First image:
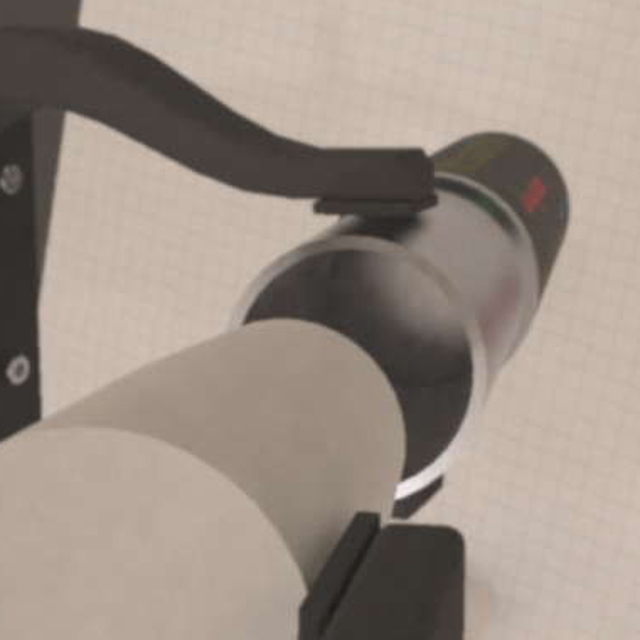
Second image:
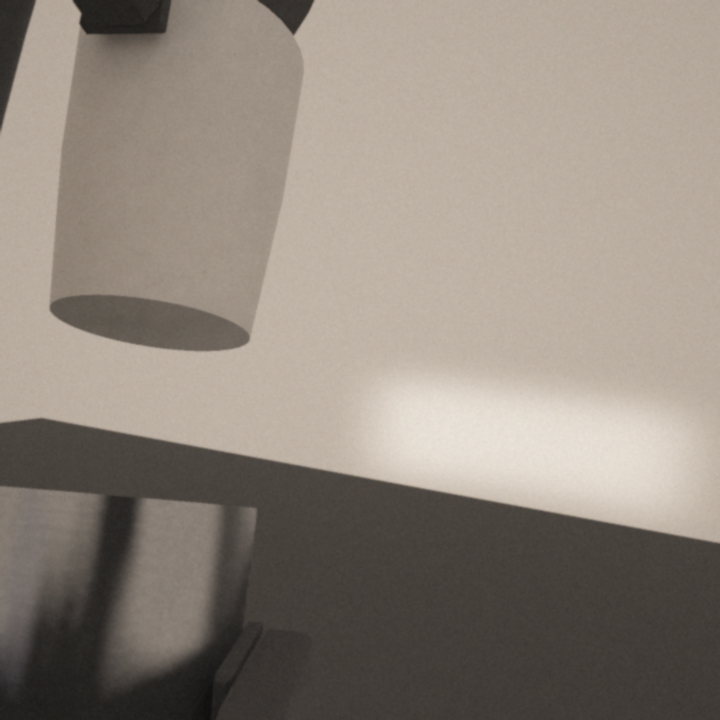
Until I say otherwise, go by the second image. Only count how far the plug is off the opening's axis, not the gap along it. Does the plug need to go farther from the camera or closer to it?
Farther from the camera, by 1.6 mm.
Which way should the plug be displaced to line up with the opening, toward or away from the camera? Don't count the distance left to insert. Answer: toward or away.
away
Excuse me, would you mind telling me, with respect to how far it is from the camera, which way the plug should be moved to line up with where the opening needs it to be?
Farther from the camera
